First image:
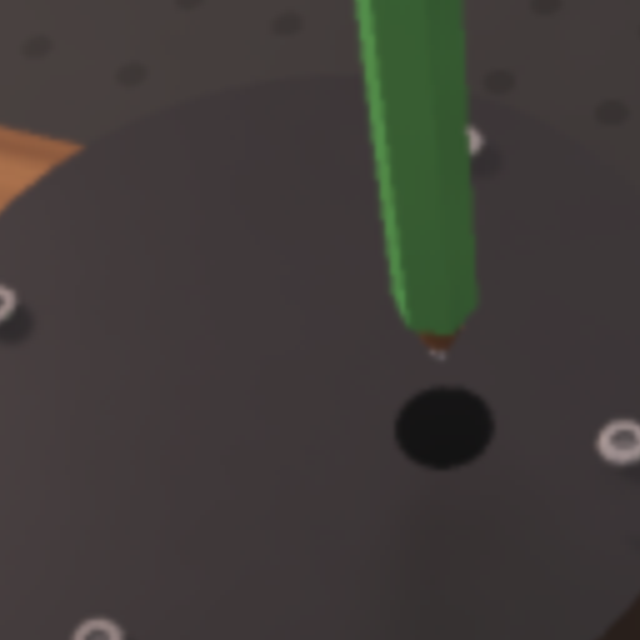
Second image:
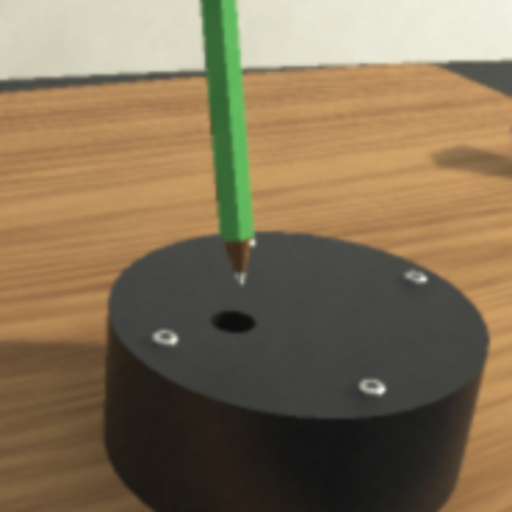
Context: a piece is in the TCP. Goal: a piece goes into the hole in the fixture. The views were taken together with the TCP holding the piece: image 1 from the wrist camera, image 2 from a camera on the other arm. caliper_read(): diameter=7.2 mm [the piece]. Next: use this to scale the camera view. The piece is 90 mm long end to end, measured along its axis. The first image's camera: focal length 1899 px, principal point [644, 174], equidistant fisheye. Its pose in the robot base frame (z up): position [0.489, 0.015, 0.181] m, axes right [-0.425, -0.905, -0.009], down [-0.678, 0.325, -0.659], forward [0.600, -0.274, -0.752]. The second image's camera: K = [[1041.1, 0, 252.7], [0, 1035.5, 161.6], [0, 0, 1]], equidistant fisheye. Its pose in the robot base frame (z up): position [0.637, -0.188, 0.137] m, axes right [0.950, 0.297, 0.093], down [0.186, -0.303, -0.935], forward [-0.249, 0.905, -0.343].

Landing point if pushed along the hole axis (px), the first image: [450, 414]
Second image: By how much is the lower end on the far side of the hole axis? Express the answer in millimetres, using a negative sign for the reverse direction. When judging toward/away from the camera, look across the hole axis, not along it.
-1
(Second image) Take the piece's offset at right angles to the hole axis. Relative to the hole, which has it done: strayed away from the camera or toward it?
toward
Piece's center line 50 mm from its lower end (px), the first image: [411, 27]
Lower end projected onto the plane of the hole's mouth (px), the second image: [236, 325]
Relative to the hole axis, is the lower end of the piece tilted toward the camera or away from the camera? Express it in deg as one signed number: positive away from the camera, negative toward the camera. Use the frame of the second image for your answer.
-4
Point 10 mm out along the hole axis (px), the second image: [237, 278]
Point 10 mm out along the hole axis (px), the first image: [433, 365]
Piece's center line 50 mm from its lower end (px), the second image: [221, 38]
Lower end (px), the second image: [240, 284]
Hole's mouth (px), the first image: [444, 427]
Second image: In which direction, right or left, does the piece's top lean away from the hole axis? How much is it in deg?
Left, 9°
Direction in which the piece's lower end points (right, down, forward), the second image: [0.07, 0.96, 0.28]
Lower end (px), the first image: [440, 356]
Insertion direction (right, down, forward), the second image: [-0.09, 0.93, 0.34]
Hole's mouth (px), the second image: [233, 321]
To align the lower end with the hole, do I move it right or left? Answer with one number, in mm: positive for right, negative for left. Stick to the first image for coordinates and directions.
-1
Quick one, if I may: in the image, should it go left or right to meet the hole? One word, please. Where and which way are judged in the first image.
left
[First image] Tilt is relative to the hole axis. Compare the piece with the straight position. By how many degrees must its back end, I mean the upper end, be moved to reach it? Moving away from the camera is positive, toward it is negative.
+10°
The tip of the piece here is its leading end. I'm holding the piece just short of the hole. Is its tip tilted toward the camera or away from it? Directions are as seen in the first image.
Away from the camera.
